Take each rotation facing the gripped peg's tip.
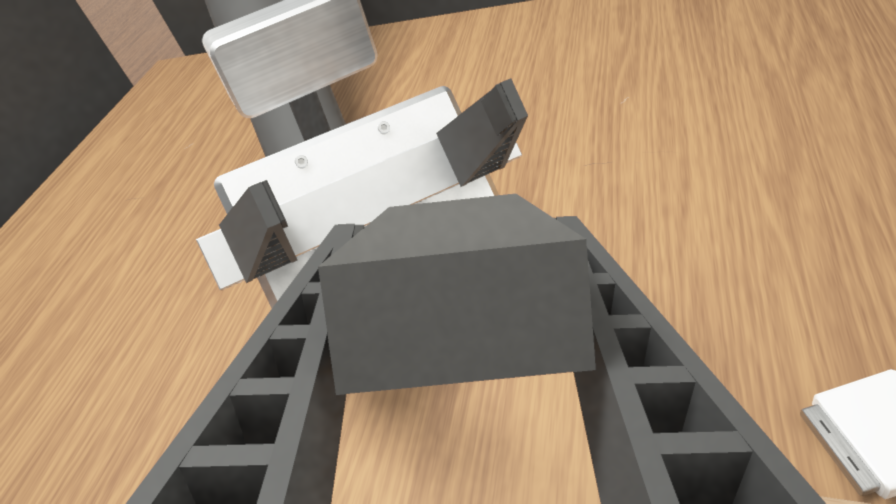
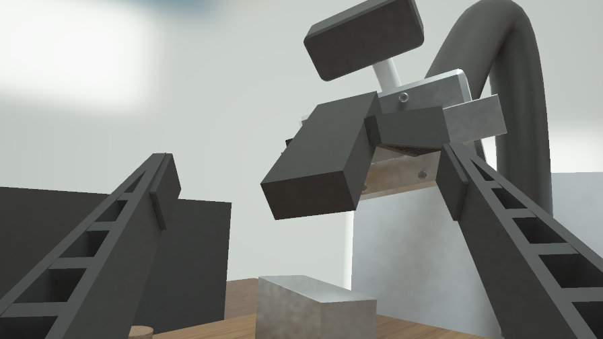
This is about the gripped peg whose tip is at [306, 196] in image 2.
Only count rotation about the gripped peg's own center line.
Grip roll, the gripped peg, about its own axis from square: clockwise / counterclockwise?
clockwise
